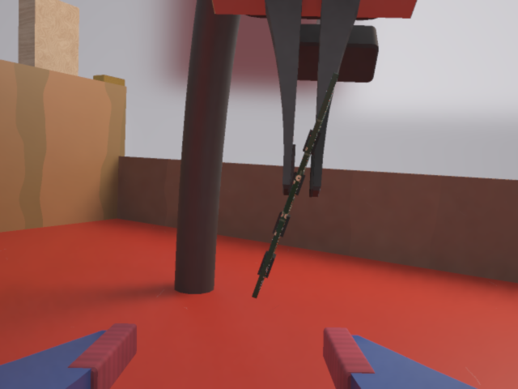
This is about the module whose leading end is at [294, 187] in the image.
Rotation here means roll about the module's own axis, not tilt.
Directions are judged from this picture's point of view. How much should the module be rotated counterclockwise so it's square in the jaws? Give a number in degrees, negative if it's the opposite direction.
17
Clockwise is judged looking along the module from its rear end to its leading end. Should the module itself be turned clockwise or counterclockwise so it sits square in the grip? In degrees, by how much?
17 degrees clockwise
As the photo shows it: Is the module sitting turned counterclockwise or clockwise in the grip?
clockwise
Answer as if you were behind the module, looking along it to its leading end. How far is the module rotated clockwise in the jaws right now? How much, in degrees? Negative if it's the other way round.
-17
